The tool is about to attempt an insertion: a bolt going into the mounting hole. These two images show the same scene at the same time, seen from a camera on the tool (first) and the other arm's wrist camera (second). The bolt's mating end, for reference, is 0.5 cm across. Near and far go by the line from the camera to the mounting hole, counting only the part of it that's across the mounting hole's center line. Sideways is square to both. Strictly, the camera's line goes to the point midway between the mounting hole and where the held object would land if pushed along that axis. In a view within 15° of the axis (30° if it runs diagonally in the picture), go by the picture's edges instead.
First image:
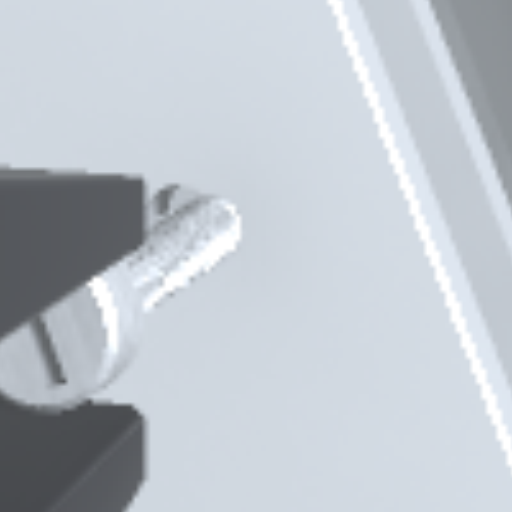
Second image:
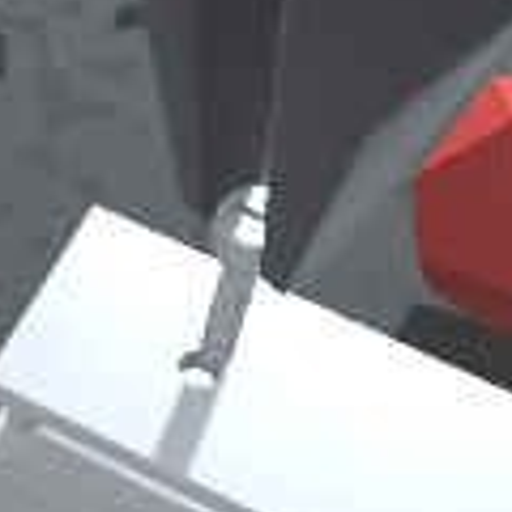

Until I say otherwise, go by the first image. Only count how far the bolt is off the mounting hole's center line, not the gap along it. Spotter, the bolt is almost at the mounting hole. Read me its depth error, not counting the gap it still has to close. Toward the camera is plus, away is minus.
+2.4 mm
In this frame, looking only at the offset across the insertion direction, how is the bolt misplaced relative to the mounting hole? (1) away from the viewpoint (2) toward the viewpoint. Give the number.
2
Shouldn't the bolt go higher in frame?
Yes
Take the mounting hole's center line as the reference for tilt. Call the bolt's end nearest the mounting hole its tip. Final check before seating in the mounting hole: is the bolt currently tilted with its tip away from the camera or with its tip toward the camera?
It is tilted with its tip 2° away from the camera.
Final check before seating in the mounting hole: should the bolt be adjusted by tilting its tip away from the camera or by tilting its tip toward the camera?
It should be adjusted by tilting its tip 2° toward the camera.
